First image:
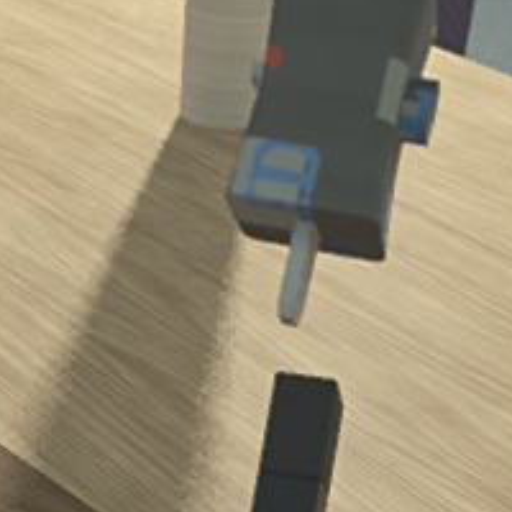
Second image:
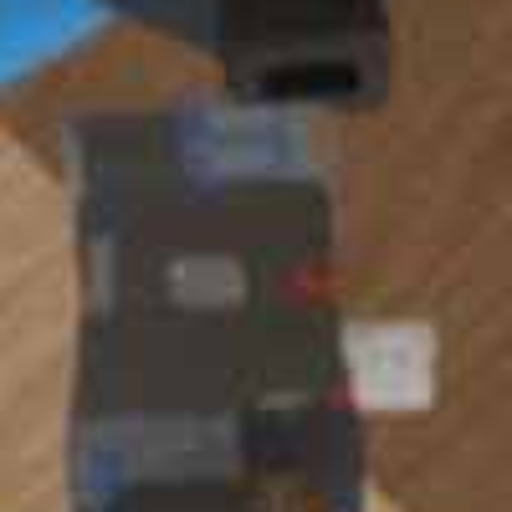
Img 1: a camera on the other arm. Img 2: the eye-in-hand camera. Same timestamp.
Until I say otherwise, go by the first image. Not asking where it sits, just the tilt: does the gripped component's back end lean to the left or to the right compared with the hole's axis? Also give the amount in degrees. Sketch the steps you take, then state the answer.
Leading end at (287, 321)
30 mm back along its center line: (351, 34)
If it were straight, that would be at (336, 44)
The difference has a component of 13.5 px to the right
At about 9.7 px/mm, that's 13.5 / 9.7 = 1.4 mm
Its back end leans asin(1.4 / 30) = 3° that way, so its leading end points to the left
So: Right, 3°
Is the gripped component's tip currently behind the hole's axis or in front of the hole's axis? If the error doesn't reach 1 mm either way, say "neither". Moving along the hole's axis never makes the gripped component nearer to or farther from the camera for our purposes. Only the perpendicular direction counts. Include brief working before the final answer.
The first image: leading end at (287, 321), hole at (311, 386)
The second image: leading end at (198, 101), hole at (311, 80)
Let g be the gap along the axis, d the offset away from the first image's camera, and s the offset to the right in the first image
s ≈ -3.7 mm
In the first image it looks 6.1 mm out along the axis: 0.97 g - 0.23 d = 6.1
In the second image it looks -7.4 mm across the axis (right is positive): 1.0 d - 0.04 s = -7.4
Solving: g = 4.5 mm, d = -7.5 mm
So: In front
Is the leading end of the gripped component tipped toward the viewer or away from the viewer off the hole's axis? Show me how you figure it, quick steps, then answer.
Leading end at (287, 321)
30 mm back along its center line: (351, 34)
If it were straight, that would be at (336, 44)
The difference has a component of 13.7 px toward the viewer
At about 4.93 px/mm, that's 13.7 / 4.93 = 2.8 mm
Its back end leans asin(2.8 / 30) = 5° that way, so its leading end points away from the viewer
So: Away
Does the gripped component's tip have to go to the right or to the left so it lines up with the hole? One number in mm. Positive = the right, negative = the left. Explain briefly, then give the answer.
Leading end at (287, 321), hole at (311, 386)
Gap along the axis ≈ 4.4 mm
Pushed straight in, it lands at (279, 363)
Its miss has a component of 35.3 px to the left
Scale that way ≈ 9.58 px/mm
Offset = 35.3 / 9.58 = 3.7 mm
So: +3.7
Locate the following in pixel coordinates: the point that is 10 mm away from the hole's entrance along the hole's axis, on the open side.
(327, 297)
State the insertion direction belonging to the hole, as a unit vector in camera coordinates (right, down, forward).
[-0.17, 0.98, -0.10]
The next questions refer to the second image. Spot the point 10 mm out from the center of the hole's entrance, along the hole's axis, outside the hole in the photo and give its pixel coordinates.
(333, 175)
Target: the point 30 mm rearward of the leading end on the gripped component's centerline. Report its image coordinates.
(215, 451)
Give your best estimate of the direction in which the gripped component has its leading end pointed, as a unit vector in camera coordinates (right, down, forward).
[-0.05, -0.80, 0.60]
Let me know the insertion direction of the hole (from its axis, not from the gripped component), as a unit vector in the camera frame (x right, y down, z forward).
[-0.14, -0.75, 0.64]
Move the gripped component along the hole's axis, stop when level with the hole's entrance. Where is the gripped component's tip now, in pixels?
(190, 59)
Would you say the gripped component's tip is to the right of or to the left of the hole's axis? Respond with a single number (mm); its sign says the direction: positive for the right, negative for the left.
-7.6
